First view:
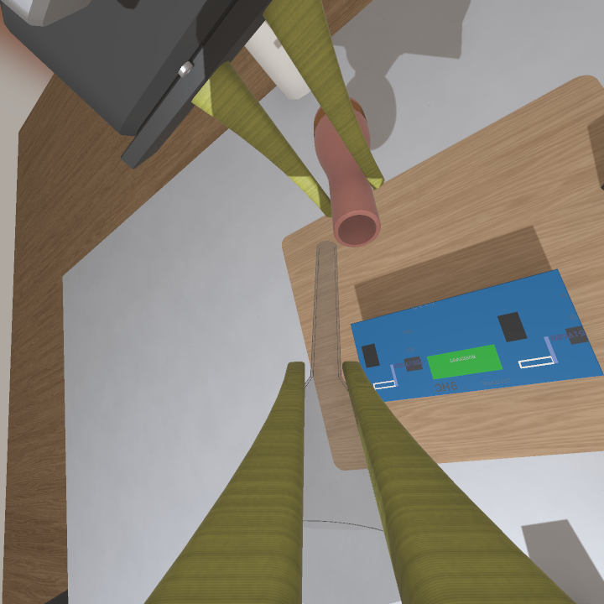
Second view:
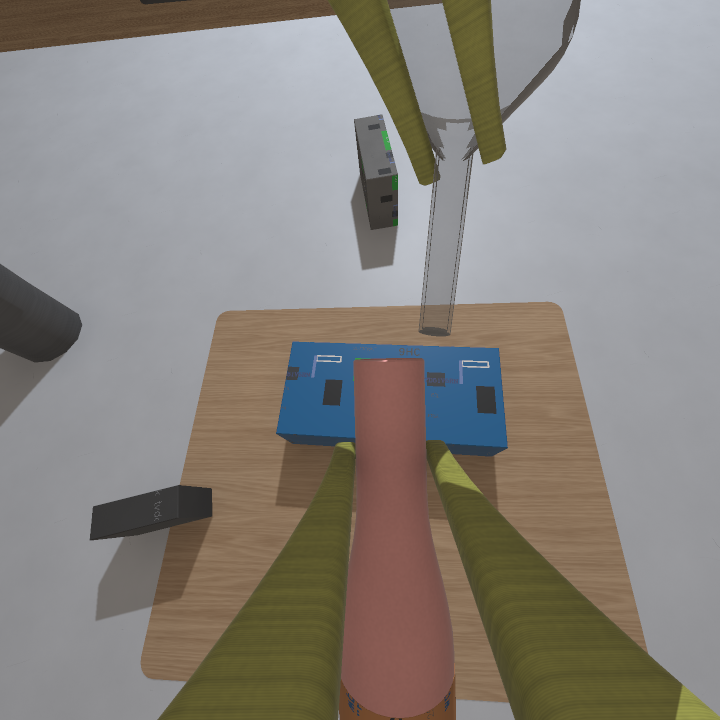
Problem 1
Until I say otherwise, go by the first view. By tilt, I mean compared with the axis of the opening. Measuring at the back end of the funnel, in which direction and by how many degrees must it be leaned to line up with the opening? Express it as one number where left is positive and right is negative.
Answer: -4°
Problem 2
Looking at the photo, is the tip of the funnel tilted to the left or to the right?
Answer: To the right.
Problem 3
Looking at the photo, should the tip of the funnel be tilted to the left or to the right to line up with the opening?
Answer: To the left.
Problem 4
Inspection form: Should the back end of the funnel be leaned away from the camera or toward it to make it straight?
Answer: The back end should be leaned 11° toward the camera.
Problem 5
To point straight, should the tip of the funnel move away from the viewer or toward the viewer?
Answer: away
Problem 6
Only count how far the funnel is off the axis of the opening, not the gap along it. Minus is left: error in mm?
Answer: -12 mm
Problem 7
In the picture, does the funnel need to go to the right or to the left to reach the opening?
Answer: It needs to go to the right.
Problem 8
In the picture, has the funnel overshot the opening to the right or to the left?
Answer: It has overshot to the left.
